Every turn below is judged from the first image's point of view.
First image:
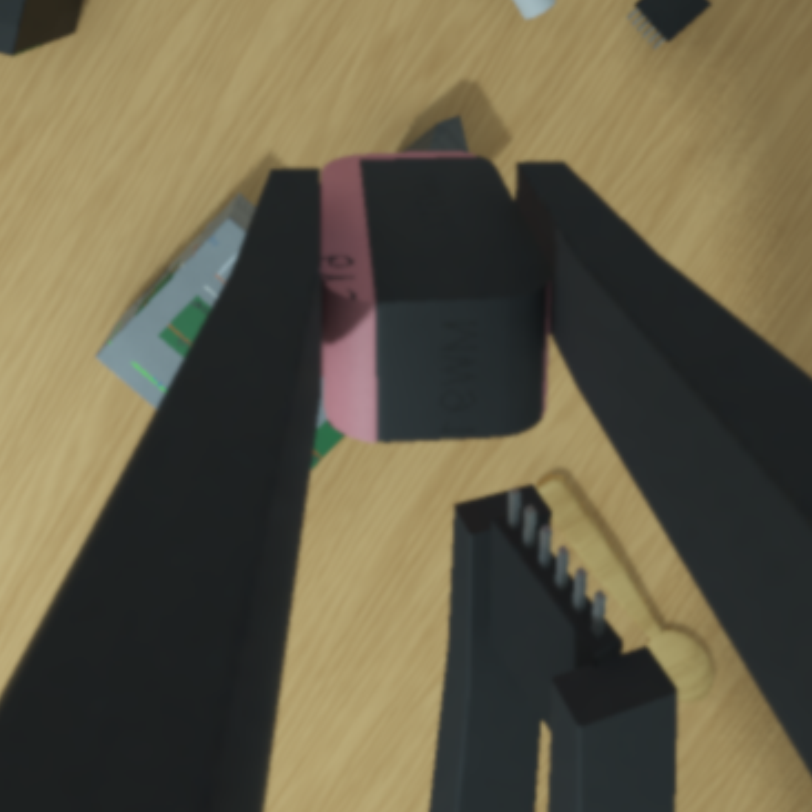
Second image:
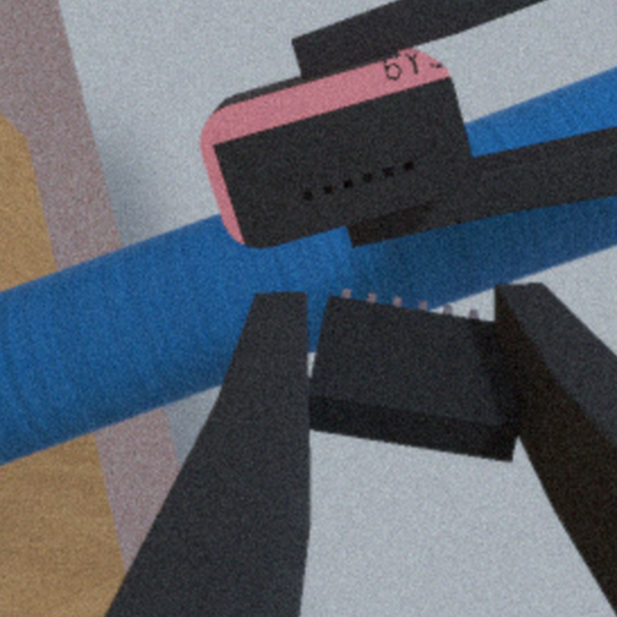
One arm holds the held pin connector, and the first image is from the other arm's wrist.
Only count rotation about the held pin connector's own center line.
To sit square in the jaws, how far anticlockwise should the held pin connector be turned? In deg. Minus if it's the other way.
-9

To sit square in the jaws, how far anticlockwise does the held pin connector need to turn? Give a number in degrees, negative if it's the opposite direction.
-9
